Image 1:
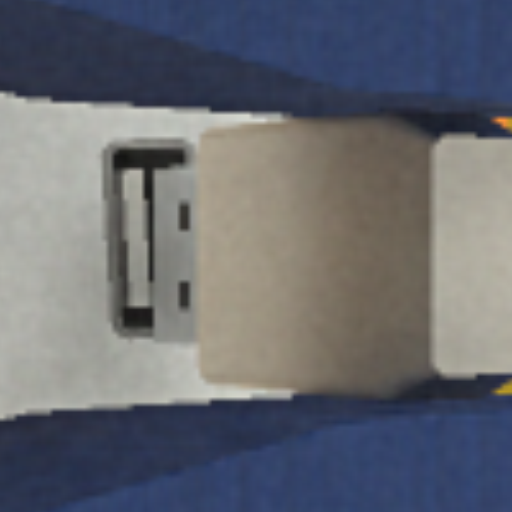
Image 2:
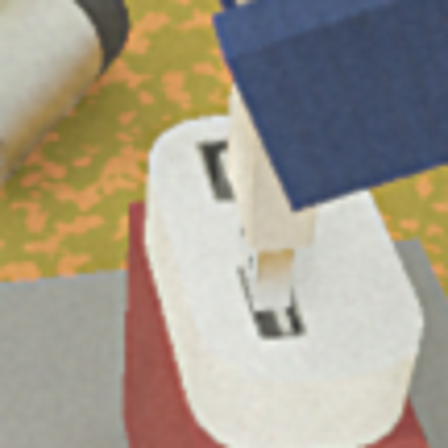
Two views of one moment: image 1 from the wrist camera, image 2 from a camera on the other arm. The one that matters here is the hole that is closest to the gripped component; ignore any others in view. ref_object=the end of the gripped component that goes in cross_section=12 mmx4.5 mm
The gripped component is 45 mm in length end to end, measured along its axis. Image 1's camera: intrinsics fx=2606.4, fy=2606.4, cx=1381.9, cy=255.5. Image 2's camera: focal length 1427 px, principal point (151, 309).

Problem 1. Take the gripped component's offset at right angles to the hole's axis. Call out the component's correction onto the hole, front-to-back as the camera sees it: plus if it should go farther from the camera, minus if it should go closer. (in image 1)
-1.1 mm

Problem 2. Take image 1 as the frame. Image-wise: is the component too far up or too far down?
Too far down

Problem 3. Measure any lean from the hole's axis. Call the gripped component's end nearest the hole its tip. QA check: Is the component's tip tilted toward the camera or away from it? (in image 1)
The tip is tilted 2° toward the camera.

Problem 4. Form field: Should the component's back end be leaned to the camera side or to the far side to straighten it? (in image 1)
The back end should be leaned 2° to the camera side.

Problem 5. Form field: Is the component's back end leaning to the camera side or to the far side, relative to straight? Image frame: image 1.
The back end leans 2° to the far side.

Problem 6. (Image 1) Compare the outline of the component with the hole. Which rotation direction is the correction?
Counterclockwise
